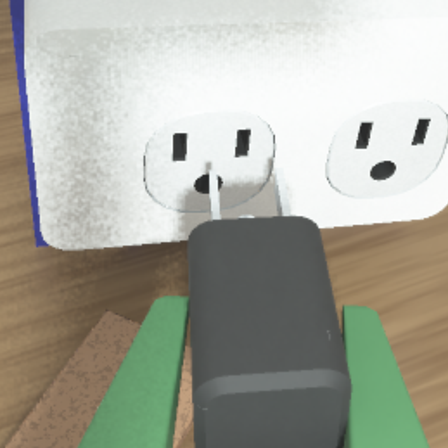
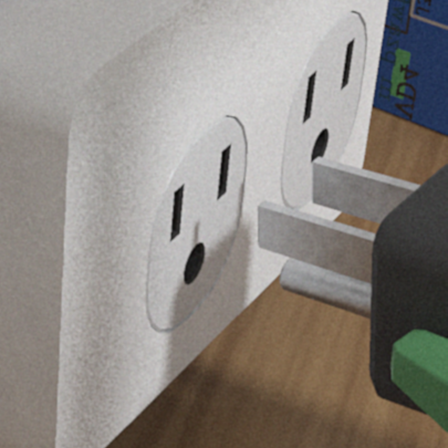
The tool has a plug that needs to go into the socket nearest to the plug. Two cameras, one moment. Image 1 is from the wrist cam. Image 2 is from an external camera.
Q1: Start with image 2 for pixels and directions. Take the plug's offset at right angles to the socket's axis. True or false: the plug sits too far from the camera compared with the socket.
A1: True

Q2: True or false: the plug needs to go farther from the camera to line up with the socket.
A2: False

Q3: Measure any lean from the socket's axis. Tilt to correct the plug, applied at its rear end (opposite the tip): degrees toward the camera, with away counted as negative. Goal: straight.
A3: -8°

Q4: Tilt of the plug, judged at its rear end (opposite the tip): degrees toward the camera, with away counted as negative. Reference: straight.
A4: 8°

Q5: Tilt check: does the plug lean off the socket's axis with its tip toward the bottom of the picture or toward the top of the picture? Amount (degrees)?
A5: 1° down

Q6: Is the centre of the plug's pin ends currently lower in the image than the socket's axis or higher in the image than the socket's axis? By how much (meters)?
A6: 0.003 m higher
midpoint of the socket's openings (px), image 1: (210, 163)
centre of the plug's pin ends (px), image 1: (245, 200)
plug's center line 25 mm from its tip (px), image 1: (256, 296)
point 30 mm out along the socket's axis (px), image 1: (235, 281)
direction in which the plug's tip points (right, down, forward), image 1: [-0.11, -0.59, 0.80]
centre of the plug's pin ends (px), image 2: (286, 234)
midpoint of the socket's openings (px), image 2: (197, 225)
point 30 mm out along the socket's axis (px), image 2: (412, 298)
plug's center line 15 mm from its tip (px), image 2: (389, 266)
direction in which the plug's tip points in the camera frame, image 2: [-0.74, -0.31, 0.60]
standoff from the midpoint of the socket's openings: 0.010 m
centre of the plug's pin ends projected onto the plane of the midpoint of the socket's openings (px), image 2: (217, 211)
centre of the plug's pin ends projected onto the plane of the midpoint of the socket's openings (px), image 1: (236, 163)
